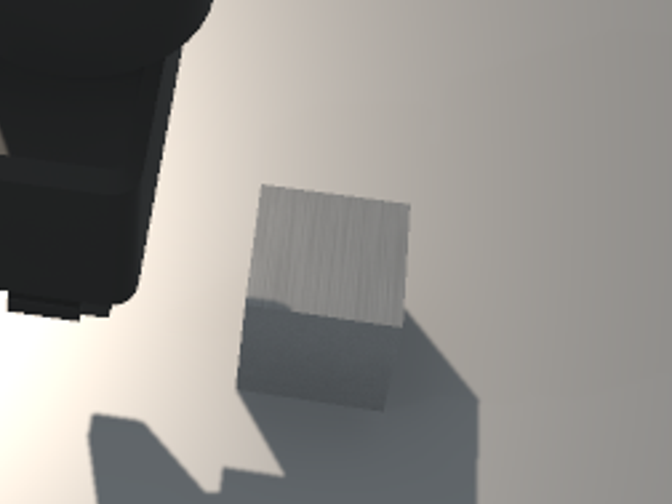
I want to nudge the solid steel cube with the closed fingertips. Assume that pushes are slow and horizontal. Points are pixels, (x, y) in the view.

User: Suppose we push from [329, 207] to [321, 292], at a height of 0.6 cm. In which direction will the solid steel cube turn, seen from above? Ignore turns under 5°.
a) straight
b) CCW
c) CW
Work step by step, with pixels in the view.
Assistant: In the view, it goes mostly down.
The center of mass is at [322, 297]. Projected to the push's height, it's at [316, 329].
The push's line passes through the center of mass.
Pushing down, through the center of mass, slides it with almost no turn.
Answer: a
